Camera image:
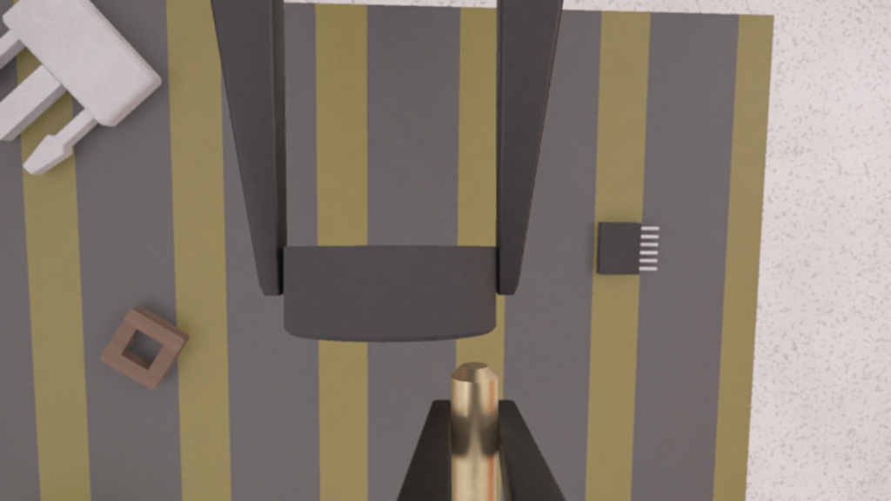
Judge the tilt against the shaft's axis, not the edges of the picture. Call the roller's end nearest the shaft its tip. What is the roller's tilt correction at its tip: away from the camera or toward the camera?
The tip needs 7° away from the camera.

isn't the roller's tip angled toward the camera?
yes

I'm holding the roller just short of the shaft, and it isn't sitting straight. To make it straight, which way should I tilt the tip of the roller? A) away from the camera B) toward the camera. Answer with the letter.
A

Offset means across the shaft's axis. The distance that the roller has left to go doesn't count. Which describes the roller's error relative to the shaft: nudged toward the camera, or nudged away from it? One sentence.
It's nudged away from the camera.

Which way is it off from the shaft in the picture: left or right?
Left

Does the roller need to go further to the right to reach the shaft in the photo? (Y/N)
Y

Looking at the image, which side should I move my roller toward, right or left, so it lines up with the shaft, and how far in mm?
Right, 14 mm
